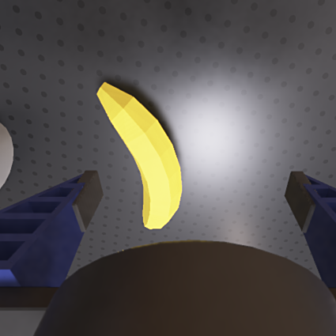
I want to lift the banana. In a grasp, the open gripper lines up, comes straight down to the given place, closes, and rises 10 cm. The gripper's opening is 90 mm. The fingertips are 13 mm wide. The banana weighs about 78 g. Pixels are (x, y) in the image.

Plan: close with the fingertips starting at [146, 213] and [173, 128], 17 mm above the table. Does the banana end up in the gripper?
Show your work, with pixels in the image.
Way in: a finger hits the banana at [152, 221].
Answer: No.
